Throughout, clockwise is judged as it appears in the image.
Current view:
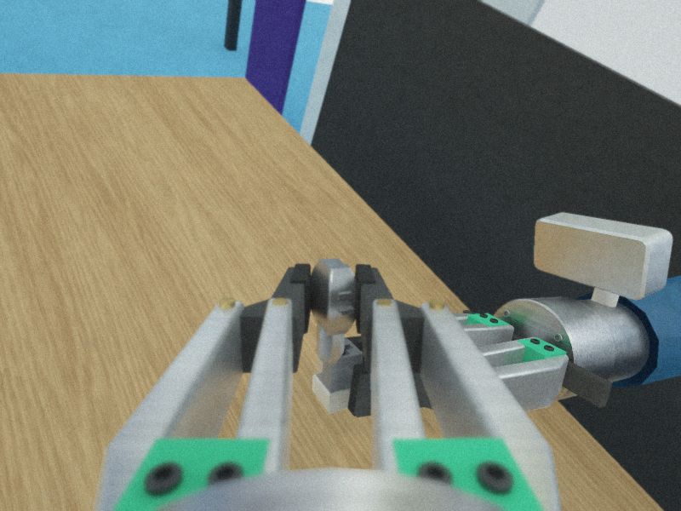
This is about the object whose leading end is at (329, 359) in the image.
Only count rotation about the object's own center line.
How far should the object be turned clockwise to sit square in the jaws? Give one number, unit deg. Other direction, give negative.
+24
